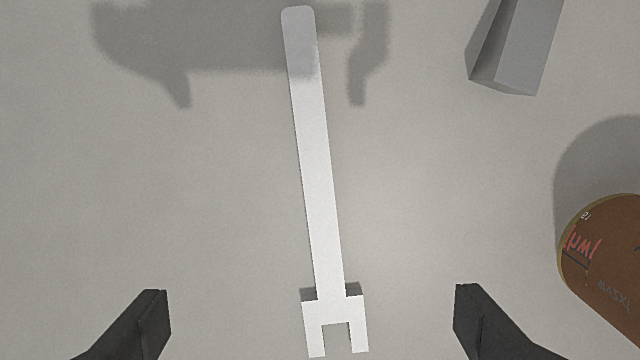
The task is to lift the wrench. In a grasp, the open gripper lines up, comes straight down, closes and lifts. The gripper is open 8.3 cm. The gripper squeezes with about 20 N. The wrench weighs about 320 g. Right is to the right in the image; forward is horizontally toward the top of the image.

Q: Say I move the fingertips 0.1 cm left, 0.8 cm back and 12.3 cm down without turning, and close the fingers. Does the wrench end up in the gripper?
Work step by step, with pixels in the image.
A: Open fingertips: (240, 206) and (382, 204)
Their height above the table: 0.6 cm
Way in: clear.
The fingers overlap it by 0.4 cm from their tips.
Width at the pads: 1.7 cm
Once gripped, the pads press on it head-on.
Weight: about 320 g
Center of mass: (321, 211), 0.5 cm horizontally from the middle of where it's gripped
The pads can hold that.
Answer: Yes
